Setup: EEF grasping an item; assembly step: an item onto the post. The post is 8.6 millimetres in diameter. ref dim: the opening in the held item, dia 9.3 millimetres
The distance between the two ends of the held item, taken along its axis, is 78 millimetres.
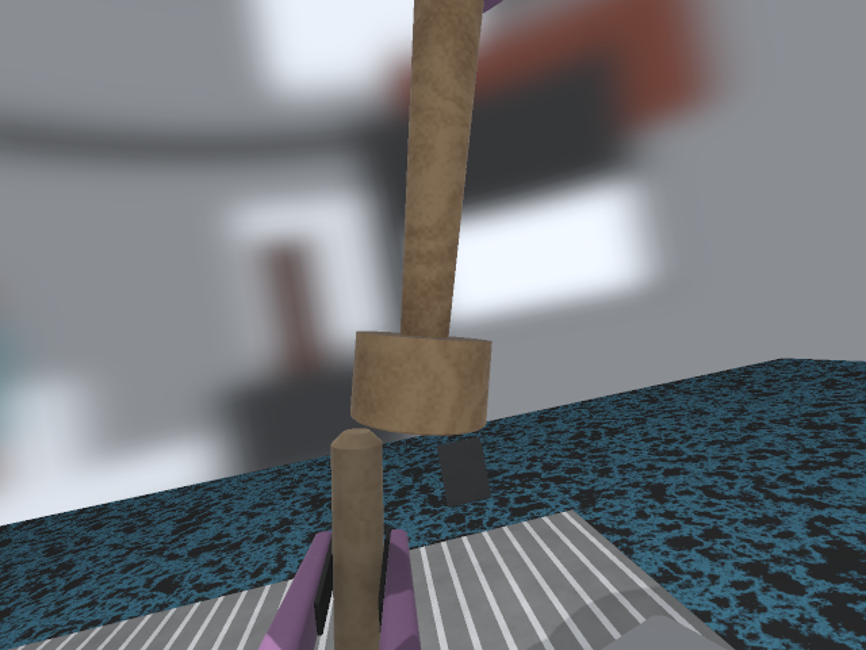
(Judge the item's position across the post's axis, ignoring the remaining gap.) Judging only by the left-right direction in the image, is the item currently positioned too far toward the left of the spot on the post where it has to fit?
No

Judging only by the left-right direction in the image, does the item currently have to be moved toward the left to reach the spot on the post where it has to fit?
Yes

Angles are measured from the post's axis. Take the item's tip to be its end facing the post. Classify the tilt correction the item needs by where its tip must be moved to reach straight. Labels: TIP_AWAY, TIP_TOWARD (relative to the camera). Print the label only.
TIP_TOWARD

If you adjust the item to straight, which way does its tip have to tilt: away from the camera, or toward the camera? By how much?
Toward the camera, 2 degrees

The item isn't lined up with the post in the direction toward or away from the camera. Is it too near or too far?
Too near

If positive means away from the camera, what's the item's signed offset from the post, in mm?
-12.0 mm

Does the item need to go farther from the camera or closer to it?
Farther from the camera, by 12.0 mm.

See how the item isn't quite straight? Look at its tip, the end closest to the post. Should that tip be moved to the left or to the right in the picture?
Right

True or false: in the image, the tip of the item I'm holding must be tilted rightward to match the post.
True
